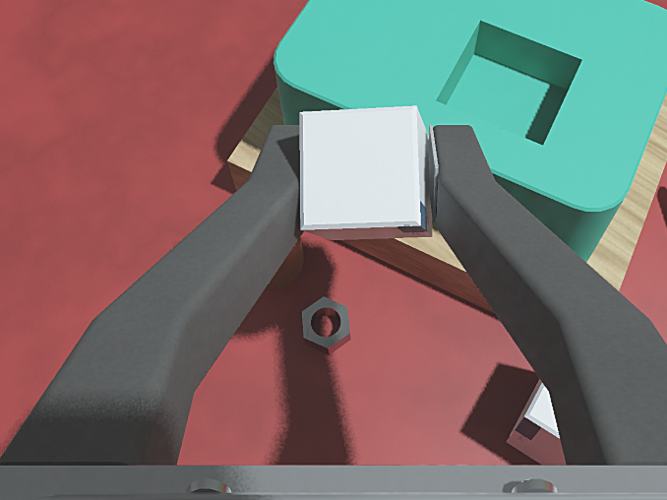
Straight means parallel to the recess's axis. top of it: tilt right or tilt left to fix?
right
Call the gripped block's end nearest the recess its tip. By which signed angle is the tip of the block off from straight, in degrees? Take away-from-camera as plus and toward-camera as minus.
+21°
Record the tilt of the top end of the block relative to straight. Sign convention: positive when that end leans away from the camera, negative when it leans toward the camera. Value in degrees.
-21°
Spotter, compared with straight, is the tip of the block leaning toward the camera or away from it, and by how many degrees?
Away from the camera, 21°
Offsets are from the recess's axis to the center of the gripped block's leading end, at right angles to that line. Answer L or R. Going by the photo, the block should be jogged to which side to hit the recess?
R
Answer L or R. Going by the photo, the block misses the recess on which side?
L
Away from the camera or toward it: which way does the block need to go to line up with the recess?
away
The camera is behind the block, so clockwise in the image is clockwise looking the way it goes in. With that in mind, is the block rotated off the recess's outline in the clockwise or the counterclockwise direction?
It's rotated off in the counterclockwise direction.
